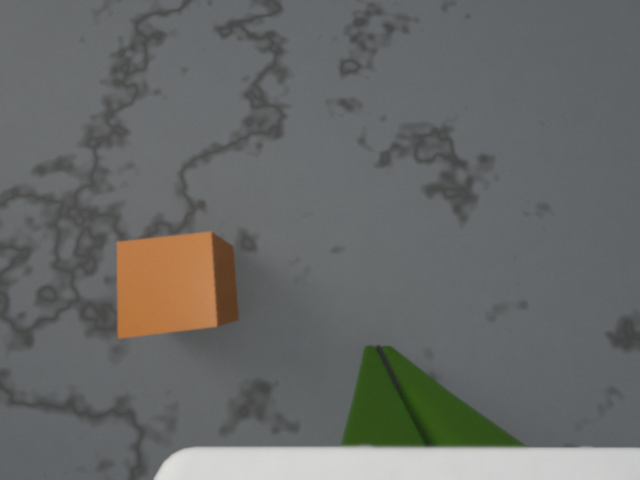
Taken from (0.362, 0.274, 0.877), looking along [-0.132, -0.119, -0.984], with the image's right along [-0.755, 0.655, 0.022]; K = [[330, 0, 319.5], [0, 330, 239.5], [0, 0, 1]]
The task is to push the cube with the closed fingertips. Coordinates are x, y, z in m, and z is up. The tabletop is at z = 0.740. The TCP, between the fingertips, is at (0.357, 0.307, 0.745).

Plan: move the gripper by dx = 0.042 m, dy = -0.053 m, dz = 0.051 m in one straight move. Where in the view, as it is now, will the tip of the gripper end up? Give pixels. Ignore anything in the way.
(133, 334)

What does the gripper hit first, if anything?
Nothing

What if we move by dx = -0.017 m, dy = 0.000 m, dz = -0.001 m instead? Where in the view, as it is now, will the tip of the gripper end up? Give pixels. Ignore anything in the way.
(408, 324)

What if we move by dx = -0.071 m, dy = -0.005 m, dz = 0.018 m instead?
(523, 217)
